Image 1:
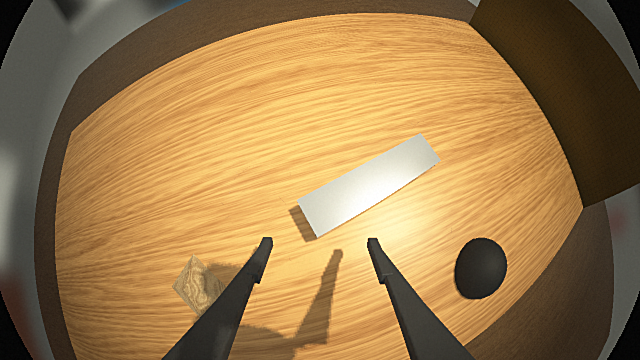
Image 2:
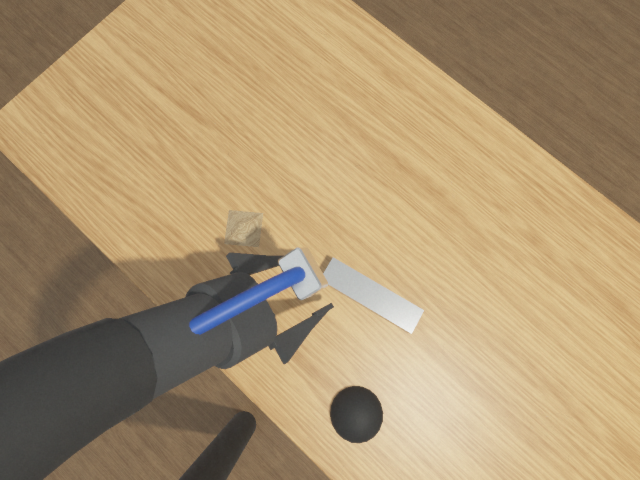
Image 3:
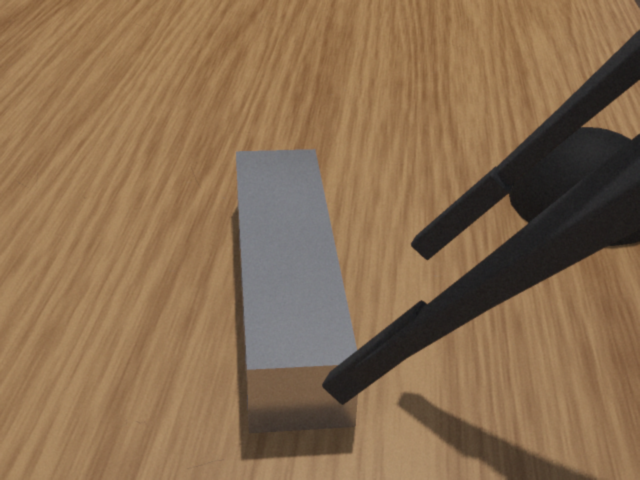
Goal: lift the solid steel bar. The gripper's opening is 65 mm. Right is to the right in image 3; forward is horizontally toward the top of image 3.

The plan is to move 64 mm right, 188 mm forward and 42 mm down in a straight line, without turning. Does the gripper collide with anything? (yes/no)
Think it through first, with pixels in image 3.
Path of the gripper's tip: [383, 310] to [481, 142]
Height above the table: 49 mm to 7 mm
Nothing is in the way.
Answer: no
